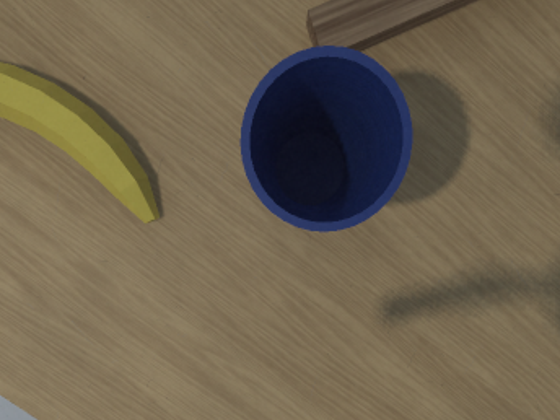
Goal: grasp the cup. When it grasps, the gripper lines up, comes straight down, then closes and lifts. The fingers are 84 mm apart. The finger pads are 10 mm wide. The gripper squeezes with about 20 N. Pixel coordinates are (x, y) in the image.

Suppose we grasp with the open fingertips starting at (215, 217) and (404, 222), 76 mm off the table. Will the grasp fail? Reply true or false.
true
